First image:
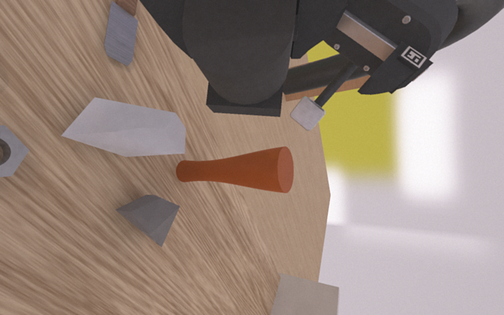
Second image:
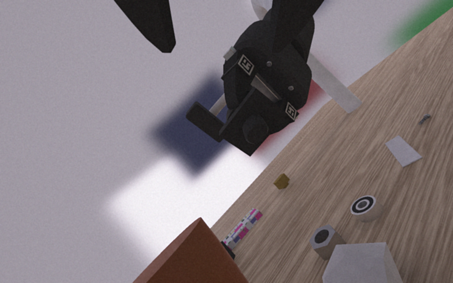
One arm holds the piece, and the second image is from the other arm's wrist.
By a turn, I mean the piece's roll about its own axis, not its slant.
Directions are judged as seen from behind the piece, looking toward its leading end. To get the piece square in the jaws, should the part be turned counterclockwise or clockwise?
Counterclockwise

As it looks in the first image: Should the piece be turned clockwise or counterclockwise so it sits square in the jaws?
Counterclockwise

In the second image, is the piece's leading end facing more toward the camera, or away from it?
Toward

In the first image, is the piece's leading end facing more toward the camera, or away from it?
Away
